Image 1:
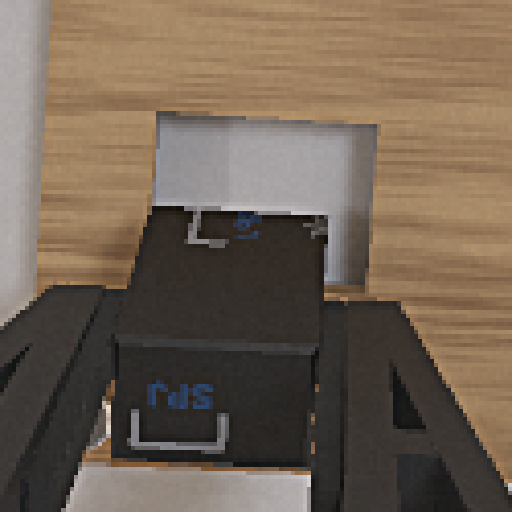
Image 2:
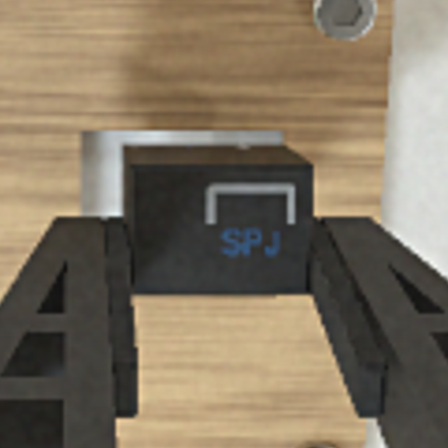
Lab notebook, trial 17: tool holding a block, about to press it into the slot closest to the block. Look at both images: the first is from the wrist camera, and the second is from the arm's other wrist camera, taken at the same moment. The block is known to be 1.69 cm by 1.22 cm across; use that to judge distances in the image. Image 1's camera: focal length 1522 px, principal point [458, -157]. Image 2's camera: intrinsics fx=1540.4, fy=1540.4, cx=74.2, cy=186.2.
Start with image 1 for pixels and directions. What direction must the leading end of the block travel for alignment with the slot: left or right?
right
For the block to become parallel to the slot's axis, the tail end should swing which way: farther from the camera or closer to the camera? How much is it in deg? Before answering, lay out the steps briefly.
If it were straight, the block would be seen about 21° from end-on
It's seen about 32° from end-on
Its tail end leans 32 - 21 = 11° farther from the camera, so its leading end points closer to the camera
Answer: closer, 11°
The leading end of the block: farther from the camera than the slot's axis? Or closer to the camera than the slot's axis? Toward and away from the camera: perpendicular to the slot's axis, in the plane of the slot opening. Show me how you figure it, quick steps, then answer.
Image 1: leading end at [237, 264], slot at [261, 204]
Image 2: leading end at [201, 200], slot at [180, 208]
Let g be the gap along the axis, d the offset away from image 1's camera, and s the offset to the right in image 1
s ≈ -1.1 mm
In image 1 it looks 5.9 mm out along the axis: 0.32 g + 0.95 d + 0.01 s = 5.9
In image 2 it looks -0.4 mm out along the axis: 0.34 g - 0.89 d - 0.31 s = -0.4
Solving: g = 7.5 mm, d = 3.7 mm
Answer: farther
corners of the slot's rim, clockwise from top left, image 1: [155, 111], [378, 124], [365, 295], [144, 283]
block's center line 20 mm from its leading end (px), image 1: [214, 396]
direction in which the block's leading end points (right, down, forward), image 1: [-0.04, -0.29, 0.96]
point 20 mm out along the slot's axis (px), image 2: [194, 276]
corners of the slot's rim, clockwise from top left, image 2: [79, 131], [285, 131], [278, 282], [79, 282]
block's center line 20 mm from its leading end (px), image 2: [219, 228]
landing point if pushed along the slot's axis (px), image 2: [196, 178]
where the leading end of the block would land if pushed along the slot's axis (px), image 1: [243, 237]
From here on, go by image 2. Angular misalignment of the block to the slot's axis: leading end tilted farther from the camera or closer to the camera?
farther
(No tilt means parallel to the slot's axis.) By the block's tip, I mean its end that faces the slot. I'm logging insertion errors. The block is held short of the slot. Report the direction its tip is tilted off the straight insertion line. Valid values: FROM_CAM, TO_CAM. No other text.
FROM_CAM
